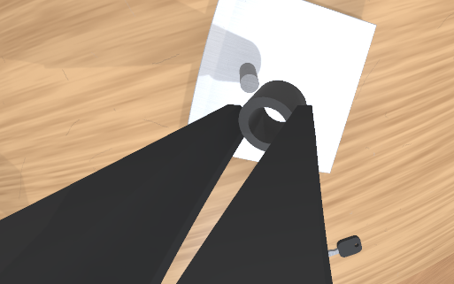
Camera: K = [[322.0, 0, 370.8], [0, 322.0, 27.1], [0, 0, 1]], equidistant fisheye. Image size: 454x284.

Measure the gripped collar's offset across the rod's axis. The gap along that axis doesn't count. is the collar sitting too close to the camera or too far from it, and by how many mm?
too far from the camera, 6.8 mm

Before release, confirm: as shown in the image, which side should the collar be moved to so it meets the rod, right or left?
Left

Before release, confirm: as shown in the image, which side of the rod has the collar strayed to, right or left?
Right

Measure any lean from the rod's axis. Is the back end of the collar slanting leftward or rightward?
It slants leftward.

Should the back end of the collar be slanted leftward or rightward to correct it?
It should be slanted rightward.
